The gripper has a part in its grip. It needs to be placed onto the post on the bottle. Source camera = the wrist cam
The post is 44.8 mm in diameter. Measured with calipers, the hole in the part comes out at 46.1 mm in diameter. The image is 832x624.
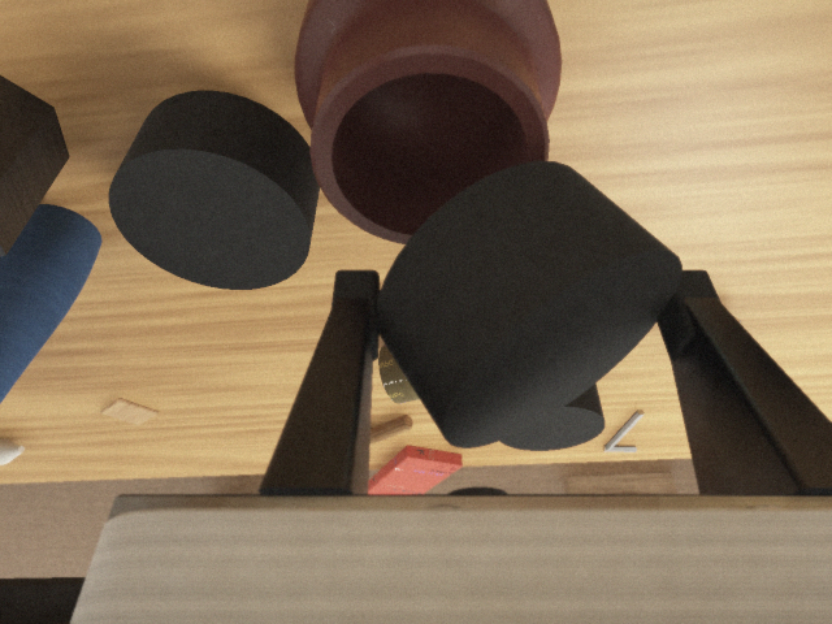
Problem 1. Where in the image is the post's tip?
(429, 167)
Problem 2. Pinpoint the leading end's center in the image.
(486, 270)
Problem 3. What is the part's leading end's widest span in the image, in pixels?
256 px
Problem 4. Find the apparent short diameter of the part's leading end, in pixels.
132 px
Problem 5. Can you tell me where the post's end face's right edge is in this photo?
(544, 155)
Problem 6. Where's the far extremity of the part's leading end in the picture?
(484, 335)
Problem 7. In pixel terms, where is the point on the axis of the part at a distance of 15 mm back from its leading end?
(532, 324)
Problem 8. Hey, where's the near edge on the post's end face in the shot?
(415, 54)
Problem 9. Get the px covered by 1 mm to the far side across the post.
4.4
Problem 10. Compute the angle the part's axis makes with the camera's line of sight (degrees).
59.4 degrees
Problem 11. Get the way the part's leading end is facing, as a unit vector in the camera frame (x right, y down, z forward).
[-0.49, -0.69, 0.53]
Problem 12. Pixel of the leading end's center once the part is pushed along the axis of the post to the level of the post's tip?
(481, 228)
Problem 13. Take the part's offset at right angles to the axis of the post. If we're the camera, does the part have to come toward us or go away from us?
toward us
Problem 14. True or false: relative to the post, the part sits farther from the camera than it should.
True
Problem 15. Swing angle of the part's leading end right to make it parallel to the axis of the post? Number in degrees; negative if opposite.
29.2
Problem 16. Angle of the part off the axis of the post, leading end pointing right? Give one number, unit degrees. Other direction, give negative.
-29.2
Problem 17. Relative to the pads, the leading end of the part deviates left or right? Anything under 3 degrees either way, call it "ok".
left
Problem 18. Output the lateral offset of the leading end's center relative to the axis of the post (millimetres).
19.6 mm
